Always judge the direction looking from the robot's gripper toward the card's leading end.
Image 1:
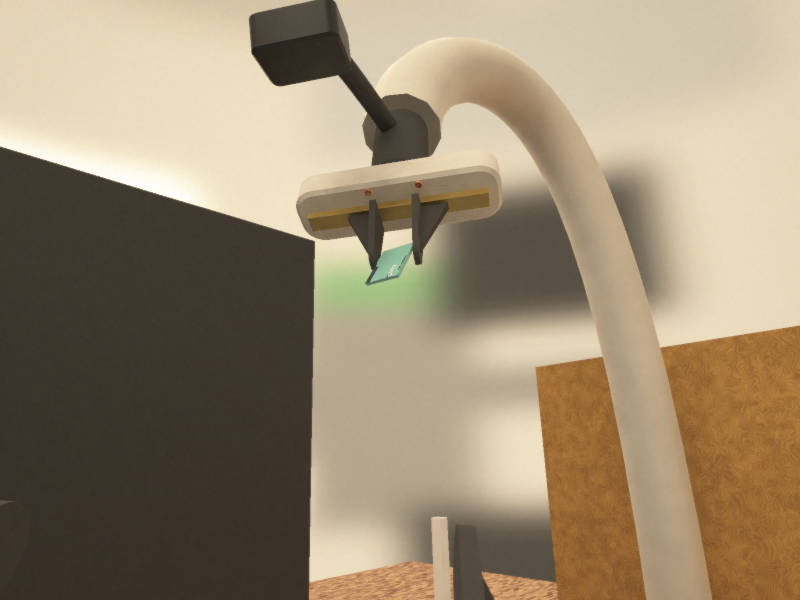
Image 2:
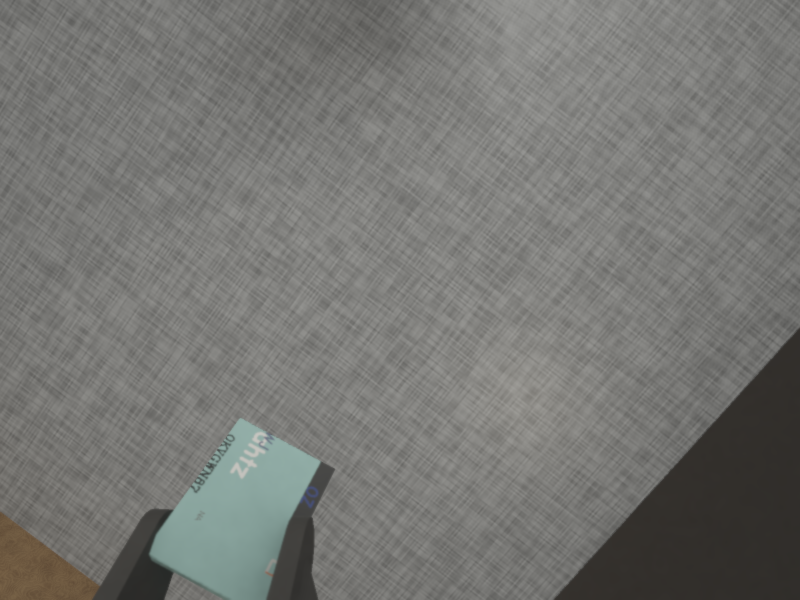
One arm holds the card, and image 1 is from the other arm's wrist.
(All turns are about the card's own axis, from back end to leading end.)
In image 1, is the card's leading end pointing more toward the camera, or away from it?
Toward
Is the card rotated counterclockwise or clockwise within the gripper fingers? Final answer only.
Clockwise
